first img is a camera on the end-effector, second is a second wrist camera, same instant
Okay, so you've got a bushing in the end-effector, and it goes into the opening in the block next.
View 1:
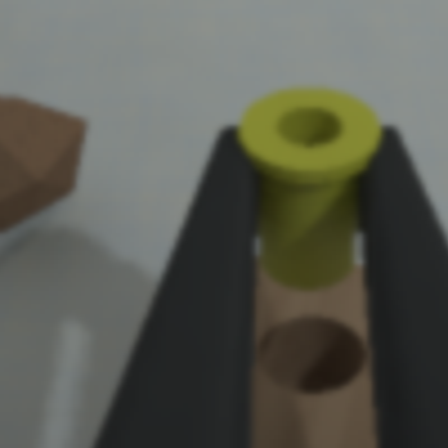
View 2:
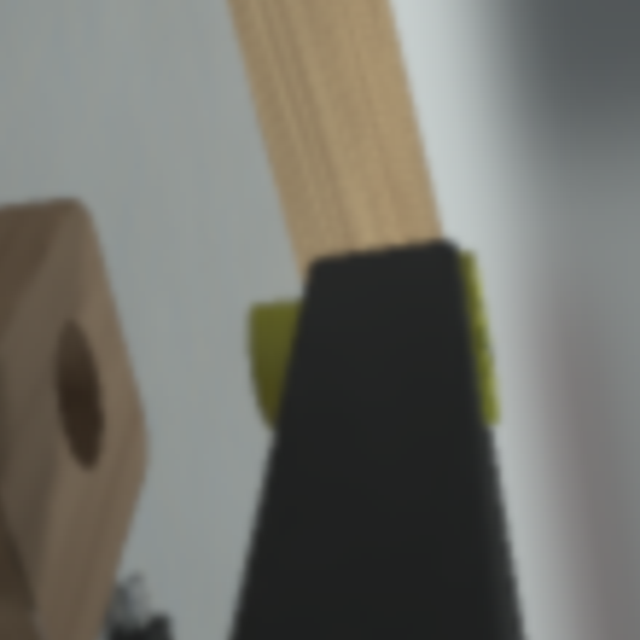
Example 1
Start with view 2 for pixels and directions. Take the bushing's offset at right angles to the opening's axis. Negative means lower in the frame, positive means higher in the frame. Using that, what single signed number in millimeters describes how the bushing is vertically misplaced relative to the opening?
+0.9 mm

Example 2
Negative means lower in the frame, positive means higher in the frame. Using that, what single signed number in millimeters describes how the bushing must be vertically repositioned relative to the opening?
-0.9 mm

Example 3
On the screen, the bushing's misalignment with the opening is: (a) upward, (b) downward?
(a) upward
